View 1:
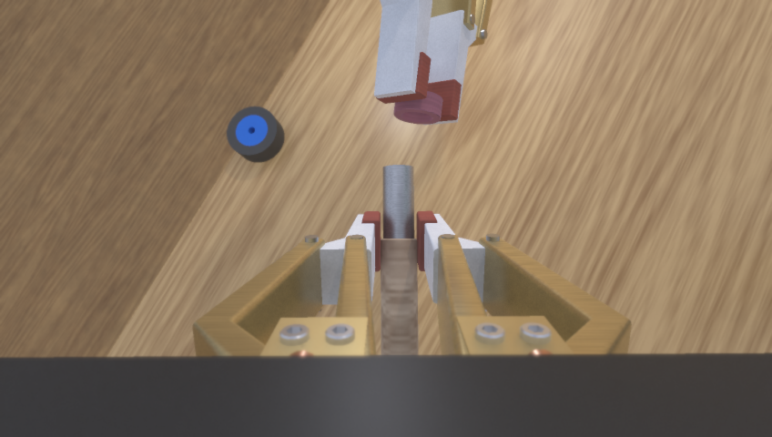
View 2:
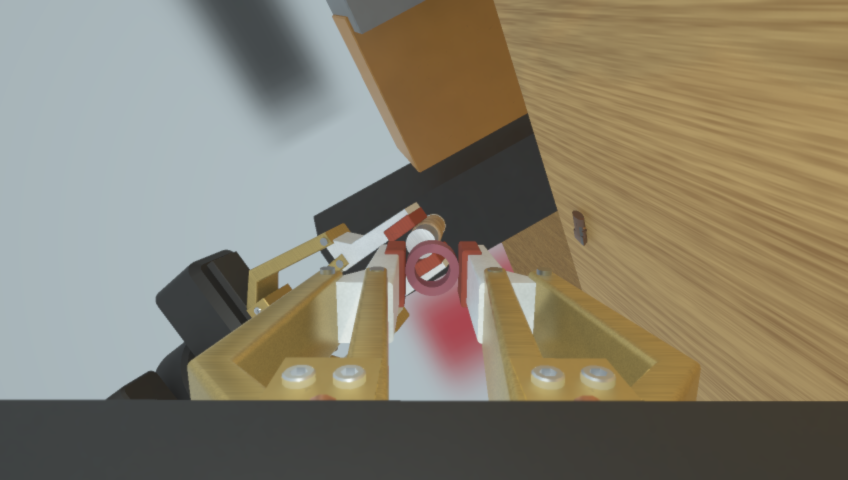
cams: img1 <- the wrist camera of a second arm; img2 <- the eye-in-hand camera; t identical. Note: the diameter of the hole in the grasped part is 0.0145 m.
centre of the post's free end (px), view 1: (398, 167)
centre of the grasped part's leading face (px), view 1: (416, 117)
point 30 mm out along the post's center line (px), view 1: (397, 102)
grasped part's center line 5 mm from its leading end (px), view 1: (418, 106)
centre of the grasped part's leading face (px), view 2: (431, 264)
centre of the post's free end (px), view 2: (420, 243)
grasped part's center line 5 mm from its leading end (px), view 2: (432, 267)
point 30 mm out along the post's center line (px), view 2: (414, 252)
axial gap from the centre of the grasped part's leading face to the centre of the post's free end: 24 mm
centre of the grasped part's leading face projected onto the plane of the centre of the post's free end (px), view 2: (434, 256)
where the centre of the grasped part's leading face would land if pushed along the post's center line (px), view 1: (417, 168)

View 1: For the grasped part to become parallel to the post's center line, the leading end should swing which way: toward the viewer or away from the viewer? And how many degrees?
1 degree away

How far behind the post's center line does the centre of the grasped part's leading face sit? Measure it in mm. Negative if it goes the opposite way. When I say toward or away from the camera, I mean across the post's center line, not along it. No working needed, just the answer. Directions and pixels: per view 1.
2

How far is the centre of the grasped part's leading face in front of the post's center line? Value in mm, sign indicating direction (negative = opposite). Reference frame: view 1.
-2

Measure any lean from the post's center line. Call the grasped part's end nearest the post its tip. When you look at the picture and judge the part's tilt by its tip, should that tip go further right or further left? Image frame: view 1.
The tip should go further right.

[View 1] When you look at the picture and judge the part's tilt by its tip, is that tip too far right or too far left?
The tip is too far left.

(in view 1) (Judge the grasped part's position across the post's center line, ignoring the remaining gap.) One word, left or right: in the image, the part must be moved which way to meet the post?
left

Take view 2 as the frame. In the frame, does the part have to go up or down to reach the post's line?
It has to go up in the frame.

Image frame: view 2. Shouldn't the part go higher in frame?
Yes
